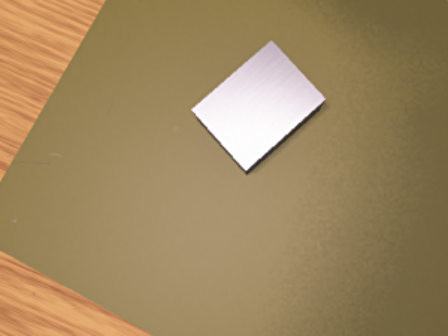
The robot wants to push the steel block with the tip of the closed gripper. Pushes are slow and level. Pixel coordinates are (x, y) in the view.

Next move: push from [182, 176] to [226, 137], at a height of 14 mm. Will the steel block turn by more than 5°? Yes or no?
No
